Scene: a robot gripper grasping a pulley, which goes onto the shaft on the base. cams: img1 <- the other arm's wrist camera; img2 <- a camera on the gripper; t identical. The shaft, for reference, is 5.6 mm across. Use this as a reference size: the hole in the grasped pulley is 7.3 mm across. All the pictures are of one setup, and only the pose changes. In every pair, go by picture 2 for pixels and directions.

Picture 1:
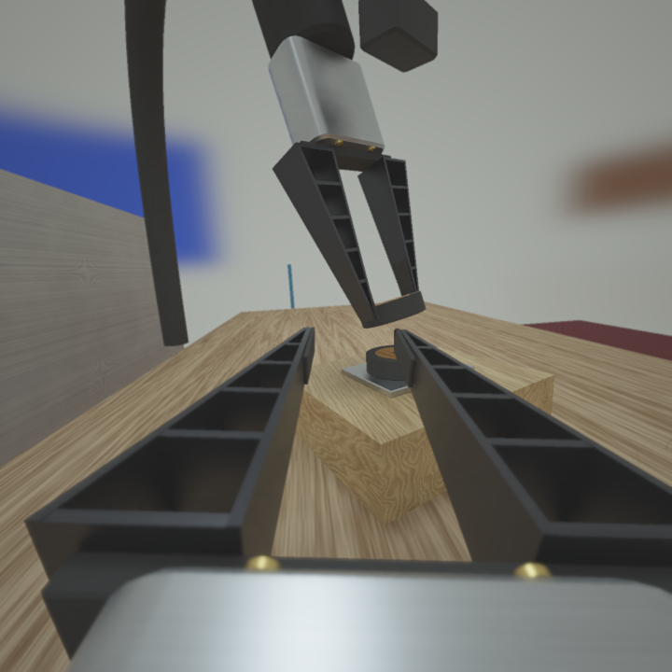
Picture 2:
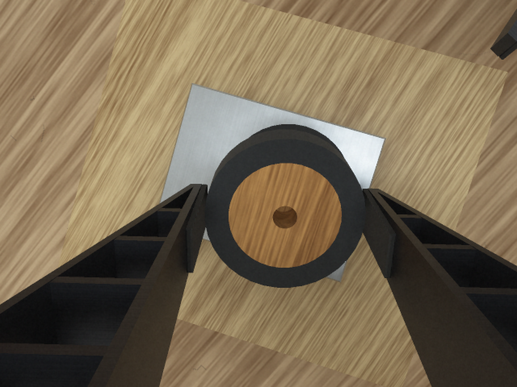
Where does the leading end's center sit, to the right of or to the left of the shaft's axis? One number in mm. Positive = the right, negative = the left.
0

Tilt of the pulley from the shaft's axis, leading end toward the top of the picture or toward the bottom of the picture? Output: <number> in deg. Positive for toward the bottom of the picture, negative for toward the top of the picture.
-16

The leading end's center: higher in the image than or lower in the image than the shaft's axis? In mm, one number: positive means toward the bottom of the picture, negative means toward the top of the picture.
+3
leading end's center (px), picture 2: (283, 201)
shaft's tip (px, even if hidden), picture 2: (284, 191)
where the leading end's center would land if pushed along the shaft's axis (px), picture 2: (284, 199)
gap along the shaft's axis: 7 mm

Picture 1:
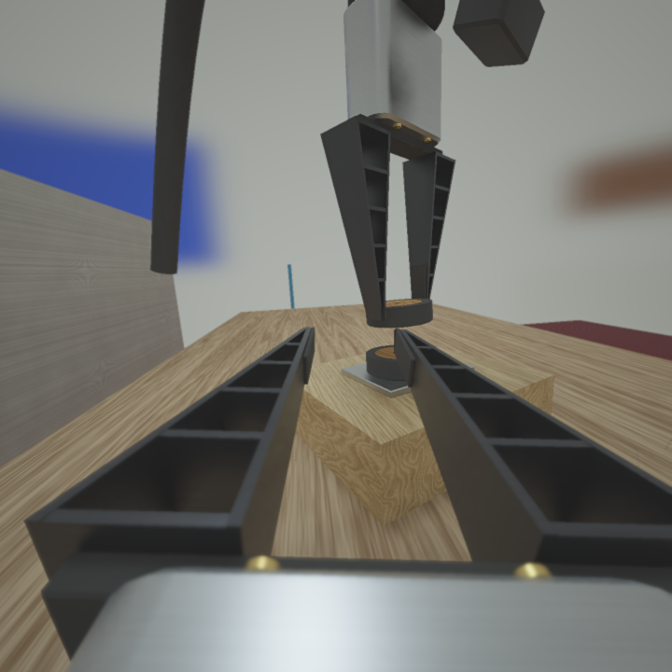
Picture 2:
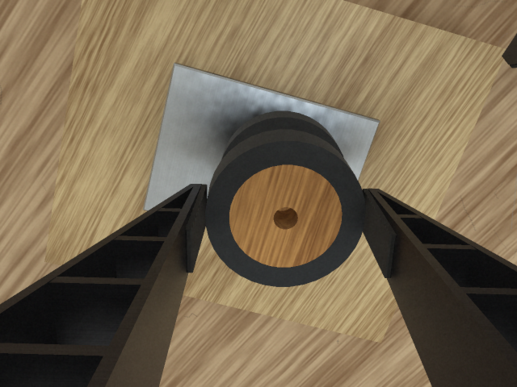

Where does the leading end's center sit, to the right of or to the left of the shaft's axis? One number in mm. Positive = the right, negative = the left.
-1

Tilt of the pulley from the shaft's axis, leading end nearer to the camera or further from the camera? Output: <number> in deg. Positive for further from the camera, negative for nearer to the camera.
-3

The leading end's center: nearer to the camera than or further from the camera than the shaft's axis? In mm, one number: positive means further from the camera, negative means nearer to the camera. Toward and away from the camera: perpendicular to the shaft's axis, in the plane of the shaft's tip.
-1
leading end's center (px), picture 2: (282, 200)
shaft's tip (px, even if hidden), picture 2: (284, 197)
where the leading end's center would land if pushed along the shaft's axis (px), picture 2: (281, 195)
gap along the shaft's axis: 5 mm
